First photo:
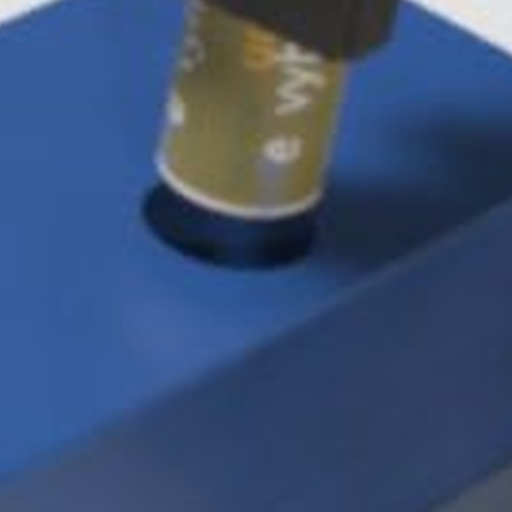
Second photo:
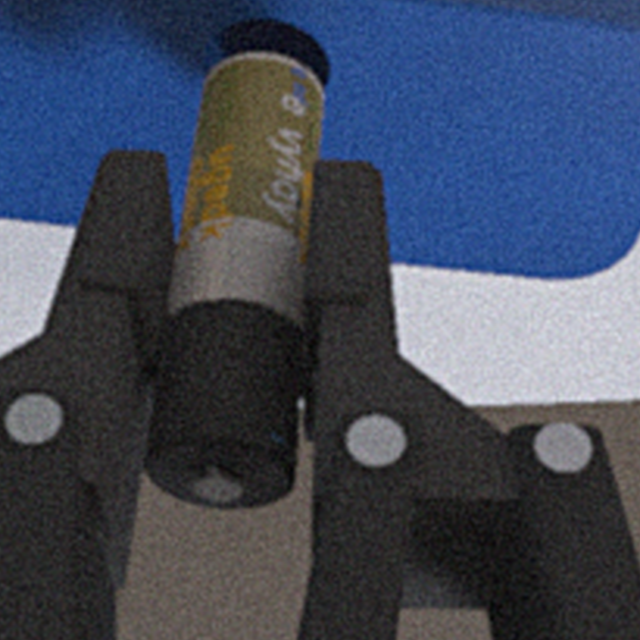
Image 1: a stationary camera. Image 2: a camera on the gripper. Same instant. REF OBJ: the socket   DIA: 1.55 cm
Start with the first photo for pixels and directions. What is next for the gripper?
It's lined up and straight, so slide it straight in.
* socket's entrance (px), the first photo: [229, 221]
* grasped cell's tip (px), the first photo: [239, 173]
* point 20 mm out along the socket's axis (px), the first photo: [270, 23]
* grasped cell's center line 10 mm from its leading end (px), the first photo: [259, 74]
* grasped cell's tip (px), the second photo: [262, 96]
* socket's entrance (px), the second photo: [266, 67]
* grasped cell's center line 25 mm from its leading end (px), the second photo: [242, 265]
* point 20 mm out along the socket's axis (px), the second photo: [251, 193]
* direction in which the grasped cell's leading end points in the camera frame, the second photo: [0.02, -0.74, 0.67]
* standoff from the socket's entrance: 4.9 mm
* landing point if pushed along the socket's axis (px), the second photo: [266, 67]
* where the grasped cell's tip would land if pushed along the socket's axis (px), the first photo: [229, 221]
